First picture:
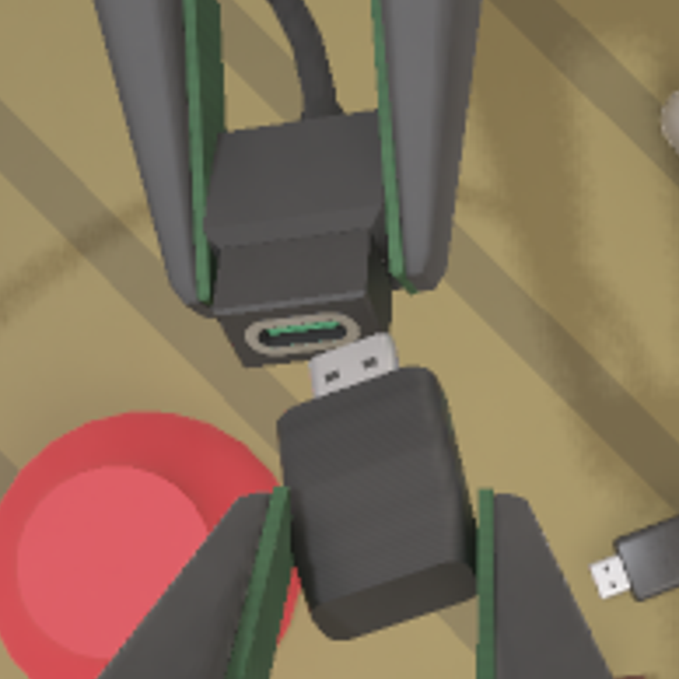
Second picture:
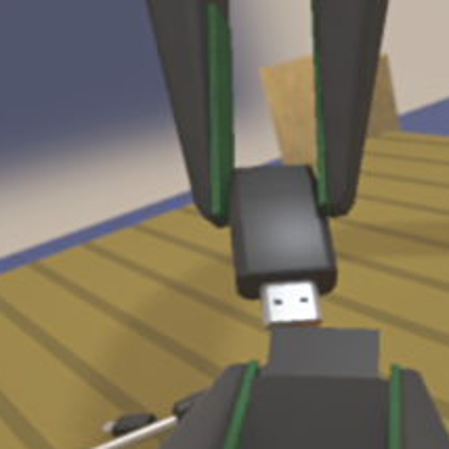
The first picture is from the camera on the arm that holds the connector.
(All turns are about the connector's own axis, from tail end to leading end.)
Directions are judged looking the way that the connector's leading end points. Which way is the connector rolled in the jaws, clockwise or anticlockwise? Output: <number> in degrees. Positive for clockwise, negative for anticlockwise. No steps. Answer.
-17

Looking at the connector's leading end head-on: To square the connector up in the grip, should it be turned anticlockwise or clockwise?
Anticlockwise

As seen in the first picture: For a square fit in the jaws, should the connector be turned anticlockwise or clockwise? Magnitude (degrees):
Clockwise, 17°

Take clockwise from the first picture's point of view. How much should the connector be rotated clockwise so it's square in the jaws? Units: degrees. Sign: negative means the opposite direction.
17
